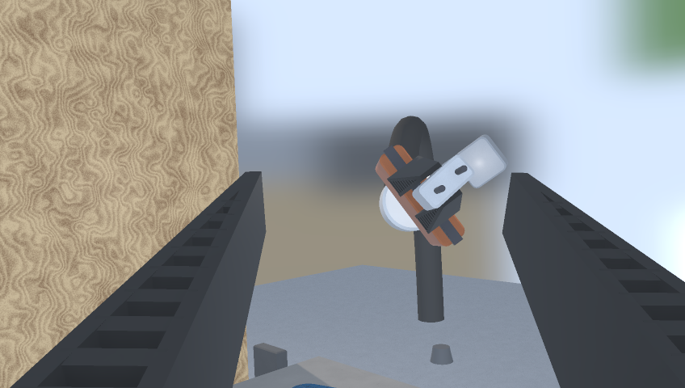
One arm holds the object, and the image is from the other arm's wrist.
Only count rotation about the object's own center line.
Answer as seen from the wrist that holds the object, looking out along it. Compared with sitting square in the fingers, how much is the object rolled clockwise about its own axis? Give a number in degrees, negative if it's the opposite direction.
5.2
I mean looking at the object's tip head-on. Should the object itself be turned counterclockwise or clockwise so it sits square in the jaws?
clockwise
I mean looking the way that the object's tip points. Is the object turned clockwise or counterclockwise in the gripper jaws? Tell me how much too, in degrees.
5.2° clockwise
